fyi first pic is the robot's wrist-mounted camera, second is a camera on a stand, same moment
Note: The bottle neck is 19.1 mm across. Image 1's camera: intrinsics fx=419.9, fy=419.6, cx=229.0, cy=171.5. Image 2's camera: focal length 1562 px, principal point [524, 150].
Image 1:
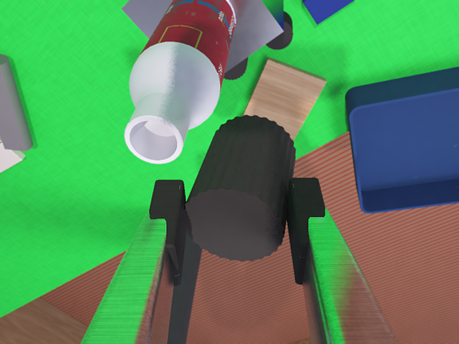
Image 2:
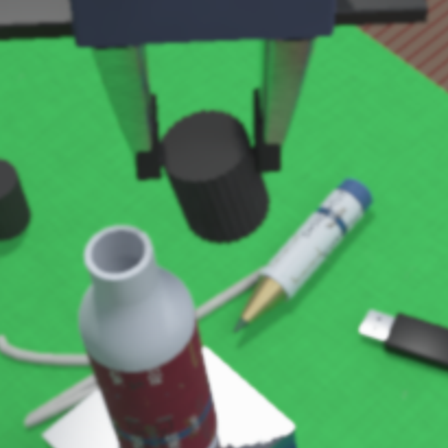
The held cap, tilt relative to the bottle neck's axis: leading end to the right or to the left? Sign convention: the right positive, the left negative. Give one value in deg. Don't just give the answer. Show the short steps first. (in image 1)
Leading end at [253, 151]
30 mm back along its center line: [232, 225]
If it were straight, that would be at [246, 226]
The difference has a component of 13.3 px to the left
At about 4.13 px/mm, that's 13.3 / 4.13 = 3.2 mm
Its back end leans asin(3.2 / 30) = 6° that way, so its leading end points to the right
Final answer: 6

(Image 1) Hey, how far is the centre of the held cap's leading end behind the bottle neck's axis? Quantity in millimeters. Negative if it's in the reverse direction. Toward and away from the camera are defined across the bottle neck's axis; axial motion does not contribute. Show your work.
Image 1: leading end at [253, 151], bottle neck at [153, 141]
Image 2: leading end at [227, 208], bottle neck at [118, 251]
Let g be the gap along the axis, d the offset away from image 1's camera, and s the offset to the right in image 1
s ≈ 30.5 mm
In image 1 it looks -8.3 mm out along the axis: 0.63 g + 0.77 d - 0.14 s = -8.3
In image 2 it looks 3.4 mm out along the axis: 0.59 g - 0.73 d - 0.35 s = 3.4
Solving: g = 8.6 mm, d = -12.3 mm
Final answer: -12.3

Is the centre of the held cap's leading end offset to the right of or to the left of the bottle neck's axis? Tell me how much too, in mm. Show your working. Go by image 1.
Leading end at [253, 151], bottle neck at [153, 141]
Gap along the axis ≈ 8.6 mm
Pushed straight on, it lands at [254, 134]
Its miss has a component of 96.7 px to the right
Scale that way ≈ 3.17 px/mm
Offset = 96.7 / 3.17 = 30.5 mm
Final answer: 30.5 mm right

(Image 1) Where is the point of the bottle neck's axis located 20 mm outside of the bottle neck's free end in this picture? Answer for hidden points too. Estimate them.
[136, 182]

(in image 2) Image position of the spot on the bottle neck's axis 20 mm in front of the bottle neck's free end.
[106, 211]

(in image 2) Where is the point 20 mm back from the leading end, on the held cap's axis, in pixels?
[212, 167]

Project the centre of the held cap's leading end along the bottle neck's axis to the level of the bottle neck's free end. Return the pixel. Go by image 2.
[231, 226]
